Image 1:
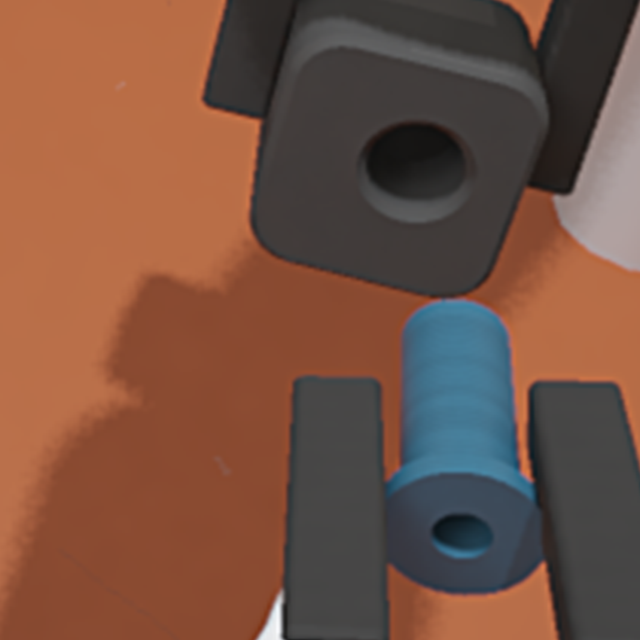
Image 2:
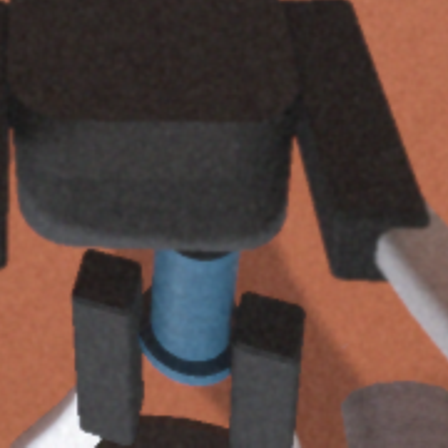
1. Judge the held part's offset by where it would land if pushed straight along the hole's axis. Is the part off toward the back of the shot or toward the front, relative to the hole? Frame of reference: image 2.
Toward the back
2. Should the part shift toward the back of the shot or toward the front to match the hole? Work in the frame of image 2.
Toward the front
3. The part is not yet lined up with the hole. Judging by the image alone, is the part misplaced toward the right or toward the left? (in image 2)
Toward the right
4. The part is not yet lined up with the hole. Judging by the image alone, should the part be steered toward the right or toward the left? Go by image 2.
Toward the left
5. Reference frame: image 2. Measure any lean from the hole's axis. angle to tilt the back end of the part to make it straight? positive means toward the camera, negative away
+3°
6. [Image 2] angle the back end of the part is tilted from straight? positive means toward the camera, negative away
-3°
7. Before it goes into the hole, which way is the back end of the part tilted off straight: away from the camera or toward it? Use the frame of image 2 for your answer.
The back end is tilted 3° away from the camera.
